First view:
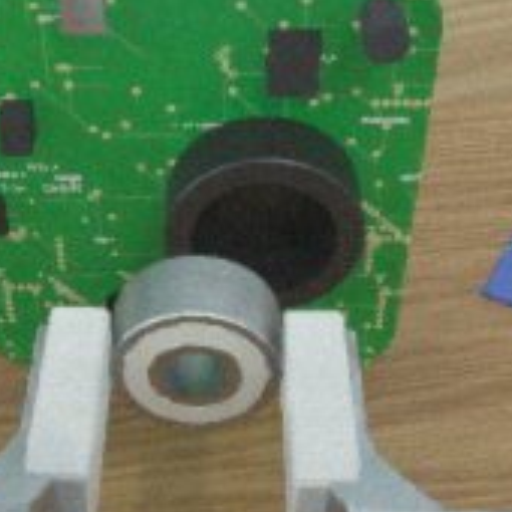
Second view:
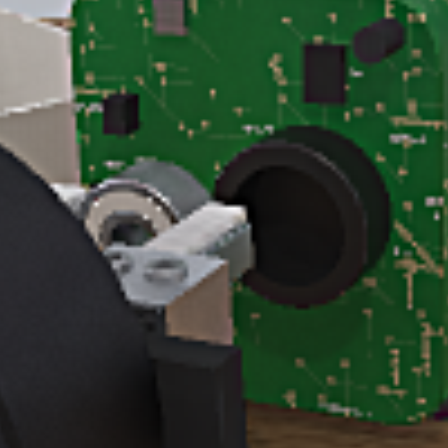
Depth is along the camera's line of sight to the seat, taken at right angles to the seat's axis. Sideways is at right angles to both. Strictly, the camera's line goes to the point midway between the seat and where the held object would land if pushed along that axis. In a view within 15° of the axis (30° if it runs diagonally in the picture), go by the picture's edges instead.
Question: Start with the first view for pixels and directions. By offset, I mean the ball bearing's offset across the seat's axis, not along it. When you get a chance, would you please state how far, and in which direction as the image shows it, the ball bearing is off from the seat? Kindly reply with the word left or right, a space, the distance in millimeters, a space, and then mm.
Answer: left 9.4 mm
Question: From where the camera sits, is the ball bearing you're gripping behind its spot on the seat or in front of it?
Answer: In front
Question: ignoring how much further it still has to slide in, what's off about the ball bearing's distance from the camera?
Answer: it's too close
